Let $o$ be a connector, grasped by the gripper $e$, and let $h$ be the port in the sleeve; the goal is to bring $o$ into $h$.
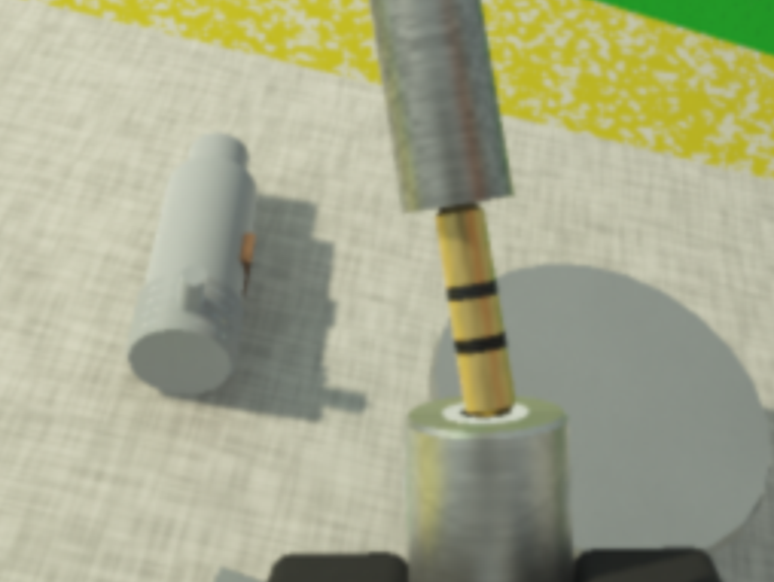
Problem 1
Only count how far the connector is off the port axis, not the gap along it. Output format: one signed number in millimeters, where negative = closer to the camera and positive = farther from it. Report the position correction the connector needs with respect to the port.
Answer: 13
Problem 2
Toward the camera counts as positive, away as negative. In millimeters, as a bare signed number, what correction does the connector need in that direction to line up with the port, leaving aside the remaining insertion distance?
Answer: -13
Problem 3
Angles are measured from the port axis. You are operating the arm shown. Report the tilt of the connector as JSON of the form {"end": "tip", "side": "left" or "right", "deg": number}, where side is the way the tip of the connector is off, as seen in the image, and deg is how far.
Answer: {"end": "tip", "side": "right", "deg": 8}
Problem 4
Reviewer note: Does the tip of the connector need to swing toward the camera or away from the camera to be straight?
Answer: The tip needs to swing 5° away from the camera.
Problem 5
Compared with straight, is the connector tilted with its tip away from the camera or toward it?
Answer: It's tilted with its tip toward the camera.
